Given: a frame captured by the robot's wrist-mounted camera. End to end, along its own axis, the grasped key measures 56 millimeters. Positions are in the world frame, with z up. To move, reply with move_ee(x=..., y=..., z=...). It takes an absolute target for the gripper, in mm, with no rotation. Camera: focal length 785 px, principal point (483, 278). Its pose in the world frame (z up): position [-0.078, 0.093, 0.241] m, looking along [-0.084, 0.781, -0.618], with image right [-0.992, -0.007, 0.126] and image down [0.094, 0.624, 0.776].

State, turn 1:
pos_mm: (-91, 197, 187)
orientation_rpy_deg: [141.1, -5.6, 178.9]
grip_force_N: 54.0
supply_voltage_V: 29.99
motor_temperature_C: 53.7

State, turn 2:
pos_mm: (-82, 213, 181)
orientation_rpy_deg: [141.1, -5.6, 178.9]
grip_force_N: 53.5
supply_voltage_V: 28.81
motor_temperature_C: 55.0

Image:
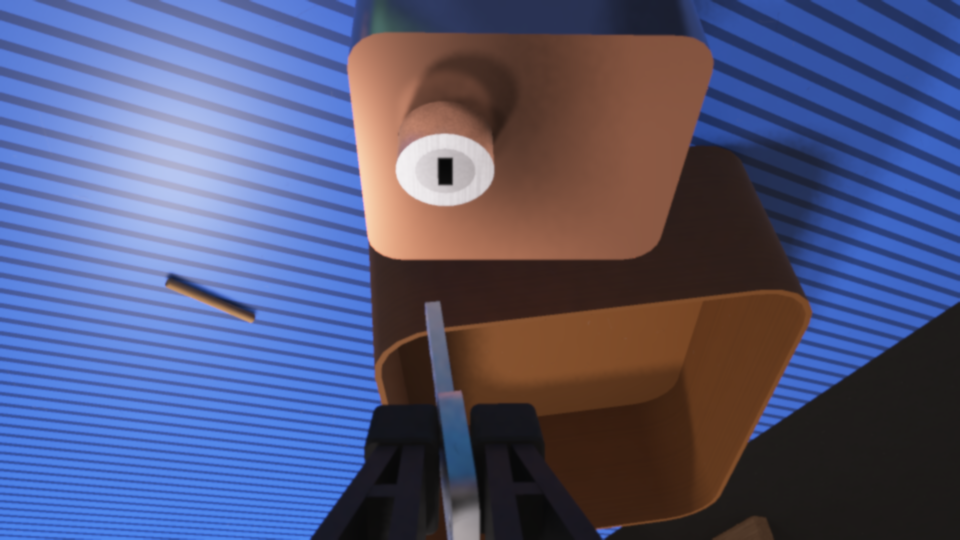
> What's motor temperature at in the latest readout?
55.0 C
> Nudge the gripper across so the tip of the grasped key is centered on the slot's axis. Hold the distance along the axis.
move_ee(x=-85, y=211, z=181)
